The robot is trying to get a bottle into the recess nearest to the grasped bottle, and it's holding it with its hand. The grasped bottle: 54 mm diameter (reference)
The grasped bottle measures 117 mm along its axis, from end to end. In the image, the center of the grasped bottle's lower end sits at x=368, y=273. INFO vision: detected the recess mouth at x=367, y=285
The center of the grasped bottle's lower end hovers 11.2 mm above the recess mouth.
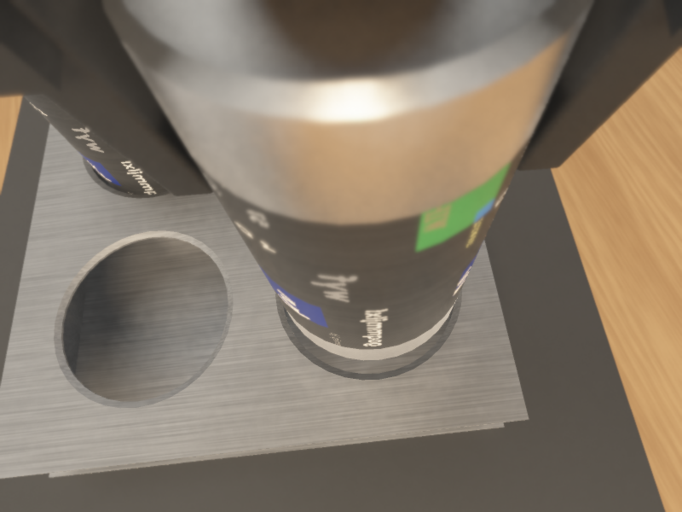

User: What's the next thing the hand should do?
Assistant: It's lined up and straight, so guide it straight in.
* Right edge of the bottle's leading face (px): x=450, y=266
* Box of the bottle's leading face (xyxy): [287, 201, 451, 354]
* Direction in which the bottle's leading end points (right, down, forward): [0.08, 0.40, 0.91]
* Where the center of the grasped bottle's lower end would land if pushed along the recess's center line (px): x=369, y=285
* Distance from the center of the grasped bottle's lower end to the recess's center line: 0.8 mm
